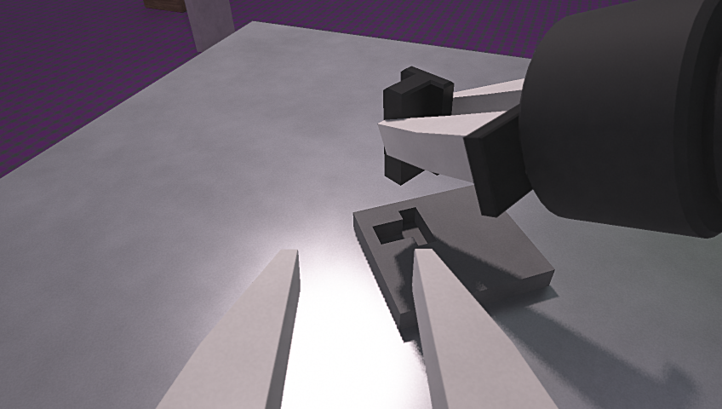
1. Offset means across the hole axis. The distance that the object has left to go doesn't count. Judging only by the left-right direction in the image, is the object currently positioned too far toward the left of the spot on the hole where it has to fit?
No

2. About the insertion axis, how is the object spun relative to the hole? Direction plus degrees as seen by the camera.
CCW 24°

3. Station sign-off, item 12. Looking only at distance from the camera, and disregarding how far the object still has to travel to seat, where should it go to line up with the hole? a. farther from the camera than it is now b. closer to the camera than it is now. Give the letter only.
b

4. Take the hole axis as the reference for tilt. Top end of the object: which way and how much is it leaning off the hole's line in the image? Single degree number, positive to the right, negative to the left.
-2°

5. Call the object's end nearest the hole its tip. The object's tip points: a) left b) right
b
